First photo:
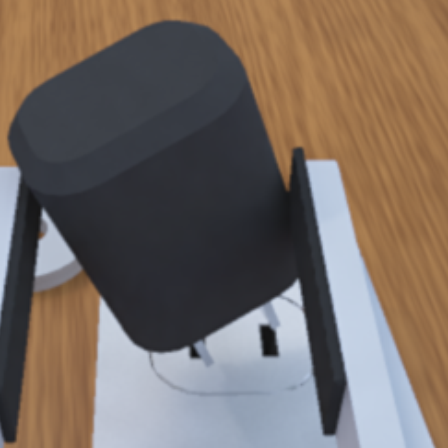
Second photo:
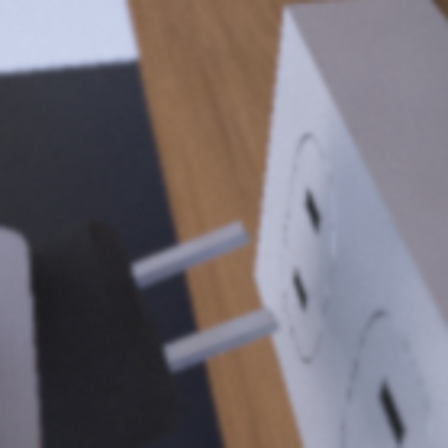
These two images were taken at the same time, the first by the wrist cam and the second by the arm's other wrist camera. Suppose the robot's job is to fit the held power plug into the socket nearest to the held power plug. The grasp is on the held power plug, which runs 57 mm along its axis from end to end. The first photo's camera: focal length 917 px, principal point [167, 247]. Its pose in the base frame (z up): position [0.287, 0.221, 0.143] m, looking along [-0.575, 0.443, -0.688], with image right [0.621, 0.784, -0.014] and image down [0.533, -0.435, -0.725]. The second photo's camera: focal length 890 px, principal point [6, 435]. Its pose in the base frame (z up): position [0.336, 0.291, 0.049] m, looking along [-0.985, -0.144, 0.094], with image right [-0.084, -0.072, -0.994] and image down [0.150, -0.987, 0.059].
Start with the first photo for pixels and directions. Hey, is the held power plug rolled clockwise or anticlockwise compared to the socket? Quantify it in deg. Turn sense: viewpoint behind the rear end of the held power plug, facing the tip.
anticlockwise, 21 degrees

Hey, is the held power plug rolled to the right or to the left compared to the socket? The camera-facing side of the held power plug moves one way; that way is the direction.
right

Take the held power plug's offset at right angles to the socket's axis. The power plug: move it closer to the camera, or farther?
Farther

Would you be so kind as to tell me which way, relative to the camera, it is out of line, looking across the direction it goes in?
Toward the camera

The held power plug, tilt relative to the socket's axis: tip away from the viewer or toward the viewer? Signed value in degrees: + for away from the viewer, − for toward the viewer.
+8

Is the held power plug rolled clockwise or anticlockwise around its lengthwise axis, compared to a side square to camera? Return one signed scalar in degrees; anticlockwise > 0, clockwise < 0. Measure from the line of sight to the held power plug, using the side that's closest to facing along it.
+4

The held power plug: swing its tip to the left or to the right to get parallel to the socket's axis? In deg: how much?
left, 17 degrees

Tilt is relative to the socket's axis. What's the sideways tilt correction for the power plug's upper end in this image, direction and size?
Right, 17°

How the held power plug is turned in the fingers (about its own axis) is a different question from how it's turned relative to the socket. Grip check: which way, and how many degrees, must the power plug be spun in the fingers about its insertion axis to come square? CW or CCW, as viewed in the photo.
CW 22°

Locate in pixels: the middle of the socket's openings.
[233, 340]

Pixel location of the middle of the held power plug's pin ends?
[236, 334]

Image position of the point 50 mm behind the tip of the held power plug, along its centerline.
[134, 127]

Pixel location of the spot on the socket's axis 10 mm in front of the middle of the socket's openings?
[235, 302]

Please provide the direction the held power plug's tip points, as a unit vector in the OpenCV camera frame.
[0.32, 0.61, 0.73]

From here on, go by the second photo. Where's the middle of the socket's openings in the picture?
[306, 252]

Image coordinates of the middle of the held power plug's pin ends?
[260, 275]

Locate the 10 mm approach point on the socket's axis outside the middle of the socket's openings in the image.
[231, 257]

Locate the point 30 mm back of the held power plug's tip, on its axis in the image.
[52, 358]

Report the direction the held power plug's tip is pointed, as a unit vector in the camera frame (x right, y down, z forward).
[0.91, -0.34, -0.24]

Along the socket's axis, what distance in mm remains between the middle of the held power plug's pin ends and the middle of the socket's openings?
6.8 mm

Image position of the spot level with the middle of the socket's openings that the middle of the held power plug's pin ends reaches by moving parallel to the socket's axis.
[313, 271]

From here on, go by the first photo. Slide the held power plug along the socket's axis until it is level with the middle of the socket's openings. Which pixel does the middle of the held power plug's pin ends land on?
[234, 360]

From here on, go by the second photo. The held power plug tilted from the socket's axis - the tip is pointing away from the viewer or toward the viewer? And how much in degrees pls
toward, 6 degrees

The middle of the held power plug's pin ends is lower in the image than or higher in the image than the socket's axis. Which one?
lower

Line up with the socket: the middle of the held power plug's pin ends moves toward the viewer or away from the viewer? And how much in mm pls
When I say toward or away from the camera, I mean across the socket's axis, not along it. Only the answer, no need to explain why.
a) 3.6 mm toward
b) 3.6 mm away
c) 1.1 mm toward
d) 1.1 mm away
b

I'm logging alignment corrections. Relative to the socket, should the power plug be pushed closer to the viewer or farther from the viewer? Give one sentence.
It should be pushed farther from the viewer.
